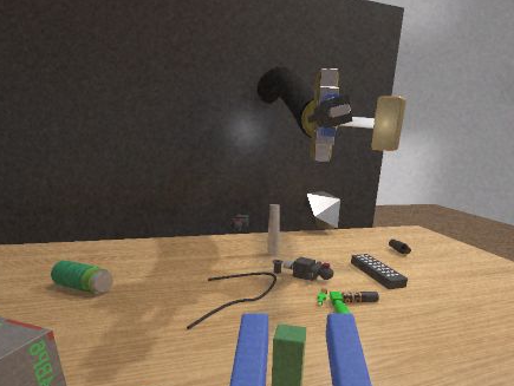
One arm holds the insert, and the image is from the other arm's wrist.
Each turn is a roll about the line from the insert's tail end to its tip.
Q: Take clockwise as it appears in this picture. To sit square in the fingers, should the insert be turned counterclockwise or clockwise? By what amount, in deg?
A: clockwise, 16°

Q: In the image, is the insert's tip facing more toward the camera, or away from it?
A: toward

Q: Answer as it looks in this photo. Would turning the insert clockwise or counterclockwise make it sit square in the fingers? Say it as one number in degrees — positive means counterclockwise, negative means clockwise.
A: -16

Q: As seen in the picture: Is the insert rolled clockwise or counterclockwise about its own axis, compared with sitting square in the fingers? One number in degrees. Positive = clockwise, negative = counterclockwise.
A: -16

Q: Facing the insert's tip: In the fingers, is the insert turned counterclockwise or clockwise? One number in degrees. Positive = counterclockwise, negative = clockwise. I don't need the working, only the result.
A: 16
